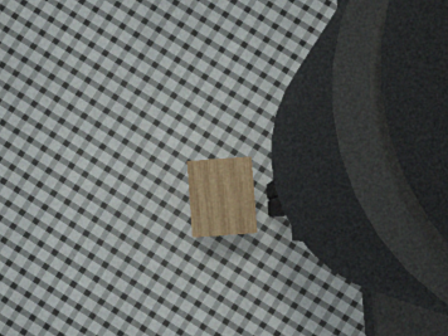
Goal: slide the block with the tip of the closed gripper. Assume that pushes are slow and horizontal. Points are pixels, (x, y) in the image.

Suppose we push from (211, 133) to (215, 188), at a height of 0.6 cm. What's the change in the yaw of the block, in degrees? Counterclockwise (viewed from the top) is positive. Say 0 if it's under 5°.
0
